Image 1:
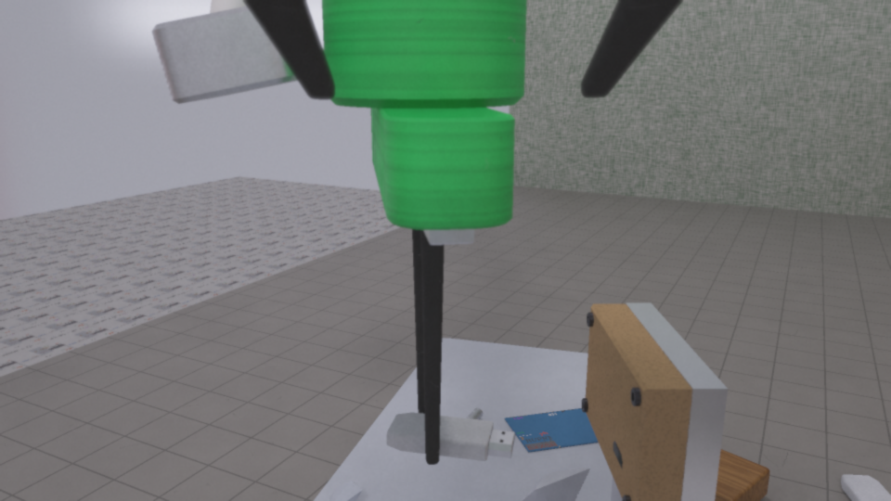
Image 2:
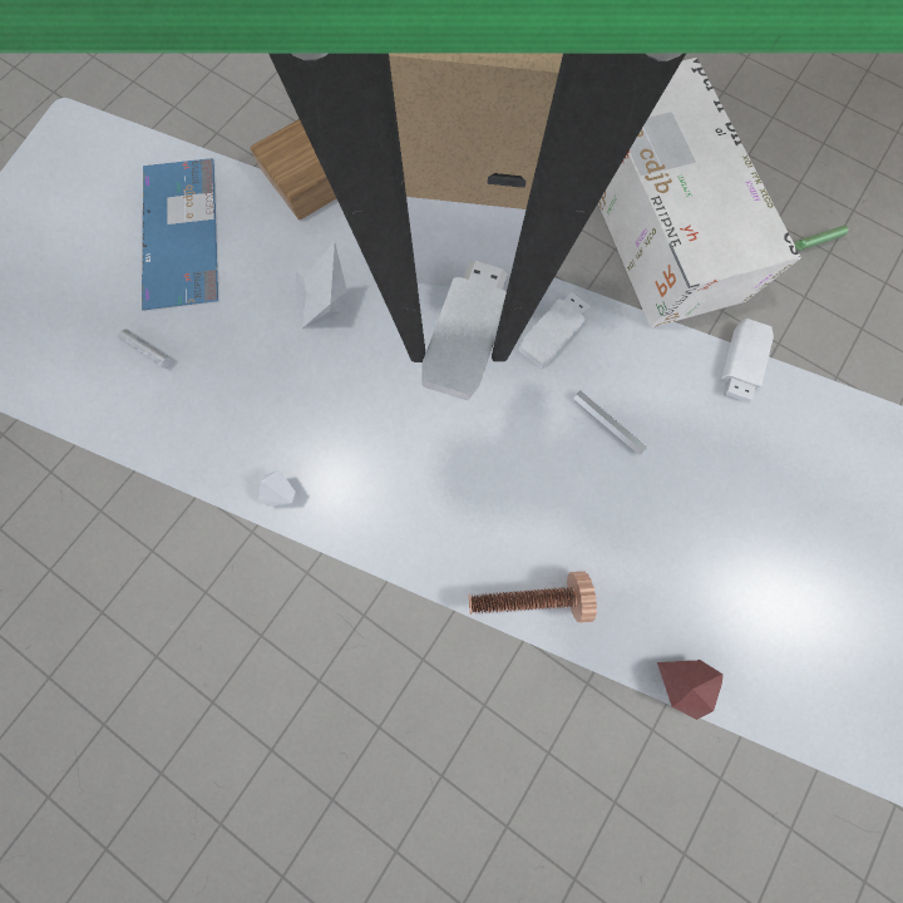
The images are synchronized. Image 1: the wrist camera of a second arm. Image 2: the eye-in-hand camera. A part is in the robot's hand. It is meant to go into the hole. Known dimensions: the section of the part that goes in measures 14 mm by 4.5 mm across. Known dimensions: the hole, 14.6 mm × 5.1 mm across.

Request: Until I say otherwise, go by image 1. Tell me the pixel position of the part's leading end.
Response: (513, 443)
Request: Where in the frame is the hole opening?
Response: (617, 453)
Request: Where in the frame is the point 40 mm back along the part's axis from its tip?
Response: (412, 431)
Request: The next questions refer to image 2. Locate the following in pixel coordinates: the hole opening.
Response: (506, 180)
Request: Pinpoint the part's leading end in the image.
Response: (488, 268)
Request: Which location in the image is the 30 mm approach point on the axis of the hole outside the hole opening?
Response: (499, 249)
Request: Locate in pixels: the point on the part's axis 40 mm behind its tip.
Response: (453, 368)
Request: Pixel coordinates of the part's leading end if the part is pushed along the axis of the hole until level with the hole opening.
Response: (498, 174)
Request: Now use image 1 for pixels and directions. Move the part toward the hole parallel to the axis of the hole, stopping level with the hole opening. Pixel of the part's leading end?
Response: (616, 443)
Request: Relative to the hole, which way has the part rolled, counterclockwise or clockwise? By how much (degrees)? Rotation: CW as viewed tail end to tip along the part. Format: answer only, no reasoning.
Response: 0°
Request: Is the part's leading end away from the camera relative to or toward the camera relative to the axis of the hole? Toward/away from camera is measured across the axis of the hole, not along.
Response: away
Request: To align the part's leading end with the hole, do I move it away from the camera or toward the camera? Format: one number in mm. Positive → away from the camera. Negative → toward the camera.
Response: -1.8
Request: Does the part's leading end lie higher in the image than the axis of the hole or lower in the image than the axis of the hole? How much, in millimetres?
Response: higher, 3.5 mm
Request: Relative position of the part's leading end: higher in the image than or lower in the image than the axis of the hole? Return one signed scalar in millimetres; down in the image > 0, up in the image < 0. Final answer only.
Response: -3.5
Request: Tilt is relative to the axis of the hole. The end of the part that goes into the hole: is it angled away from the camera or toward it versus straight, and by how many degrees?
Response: Toward the camera, 10°
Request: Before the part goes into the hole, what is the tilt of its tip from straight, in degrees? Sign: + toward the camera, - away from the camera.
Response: +10°
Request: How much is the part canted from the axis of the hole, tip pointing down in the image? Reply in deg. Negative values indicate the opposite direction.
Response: 6
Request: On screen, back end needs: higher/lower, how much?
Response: Lower, 6°
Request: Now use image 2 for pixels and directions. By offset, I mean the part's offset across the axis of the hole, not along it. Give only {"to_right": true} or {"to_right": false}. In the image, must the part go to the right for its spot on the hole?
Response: {"to_right": true}
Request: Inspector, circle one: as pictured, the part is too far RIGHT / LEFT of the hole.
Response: Left
